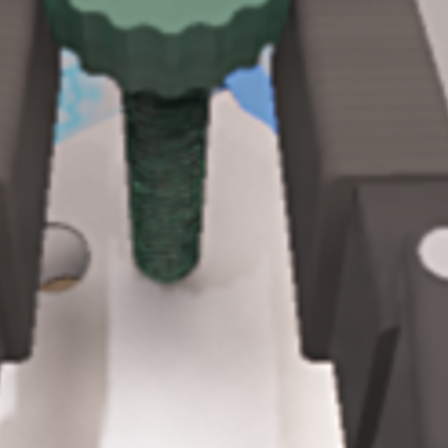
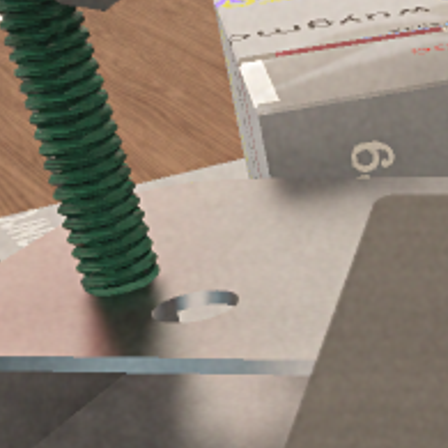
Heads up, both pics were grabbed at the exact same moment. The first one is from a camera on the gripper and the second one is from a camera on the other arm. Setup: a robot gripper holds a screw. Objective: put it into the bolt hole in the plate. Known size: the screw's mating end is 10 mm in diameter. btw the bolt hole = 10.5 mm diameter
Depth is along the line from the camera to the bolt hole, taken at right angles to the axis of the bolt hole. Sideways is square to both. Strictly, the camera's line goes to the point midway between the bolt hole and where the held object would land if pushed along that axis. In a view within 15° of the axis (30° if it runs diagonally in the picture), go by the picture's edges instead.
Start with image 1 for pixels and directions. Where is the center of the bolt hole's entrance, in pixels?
[52, 257]
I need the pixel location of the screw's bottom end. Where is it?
[166, 252]
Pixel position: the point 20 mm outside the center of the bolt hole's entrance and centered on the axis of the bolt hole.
[38, 202]
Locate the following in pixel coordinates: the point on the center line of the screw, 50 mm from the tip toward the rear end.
[166, 47]
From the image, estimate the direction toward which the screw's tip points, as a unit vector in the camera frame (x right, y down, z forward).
[0.00, 0.62, 0.79]
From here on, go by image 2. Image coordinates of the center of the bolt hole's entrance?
[195, 306]
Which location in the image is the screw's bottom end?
[122, 280]
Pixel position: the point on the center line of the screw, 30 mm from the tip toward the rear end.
[53, 57]
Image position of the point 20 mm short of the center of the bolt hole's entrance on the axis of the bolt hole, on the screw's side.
[162, 150]
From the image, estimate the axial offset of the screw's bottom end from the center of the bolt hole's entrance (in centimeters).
0.05 cm
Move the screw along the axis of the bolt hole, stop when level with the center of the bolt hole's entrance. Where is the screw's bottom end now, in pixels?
[123, 284]
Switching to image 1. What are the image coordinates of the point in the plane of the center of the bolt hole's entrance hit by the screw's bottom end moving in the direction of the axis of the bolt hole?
[166, 253]
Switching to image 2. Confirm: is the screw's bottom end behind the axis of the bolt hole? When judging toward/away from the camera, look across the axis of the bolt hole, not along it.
yes
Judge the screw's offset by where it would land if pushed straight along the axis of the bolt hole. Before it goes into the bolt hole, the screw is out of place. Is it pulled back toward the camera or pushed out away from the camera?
Pushed out
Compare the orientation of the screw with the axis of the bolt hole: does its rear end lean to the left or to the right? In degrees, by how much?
left, 4 degrees
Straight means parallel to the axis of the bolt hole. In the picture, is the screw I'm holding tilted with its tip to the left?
No
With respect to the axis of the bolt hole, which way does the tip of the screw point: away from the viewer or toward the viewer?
away
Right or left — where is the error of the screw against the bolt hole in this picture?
Left
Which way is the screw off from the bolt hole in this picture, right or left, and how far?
Left, 7.8 mm
